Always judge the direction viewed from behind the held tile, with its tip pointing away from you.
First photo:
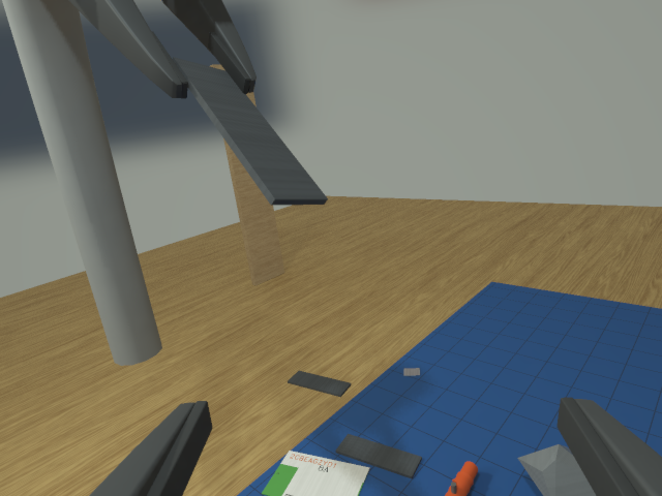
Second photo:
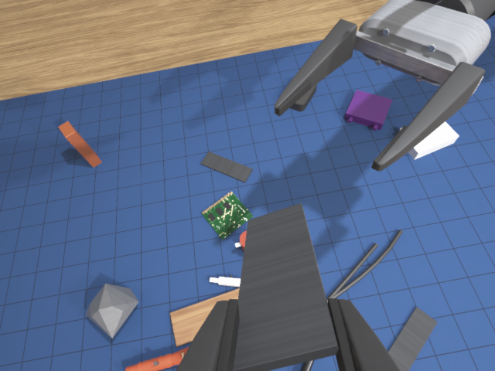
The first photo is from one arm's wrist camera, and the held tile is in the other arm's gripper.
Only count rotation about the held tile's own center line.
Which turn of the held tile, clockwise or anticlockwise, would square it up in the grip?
clockwise

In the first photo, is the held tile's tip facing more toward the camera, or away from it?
toward
